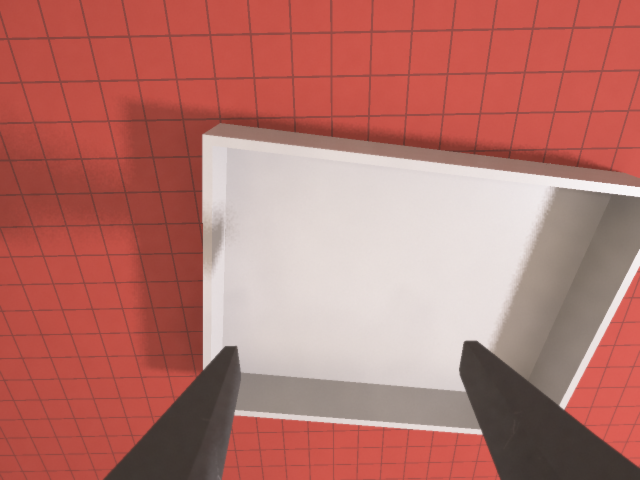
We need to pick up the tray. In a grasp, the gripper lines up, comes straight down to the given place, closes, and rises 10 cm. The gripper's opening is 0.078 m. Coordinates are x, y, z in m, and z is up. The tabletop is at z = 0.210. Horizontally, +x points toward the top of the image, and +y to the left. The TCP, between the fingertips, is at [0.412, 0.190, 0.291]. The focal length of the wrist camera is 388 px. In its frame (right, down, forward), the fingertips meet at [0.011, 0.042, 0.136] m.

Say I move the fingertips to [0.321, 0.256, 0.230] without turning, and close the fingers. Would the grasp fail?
Yes.

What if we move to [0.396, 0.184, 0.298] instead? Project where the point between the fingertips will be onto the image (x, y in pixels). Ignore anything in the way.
[368, 408]

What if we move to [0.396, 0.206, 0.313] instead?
[305, 447]
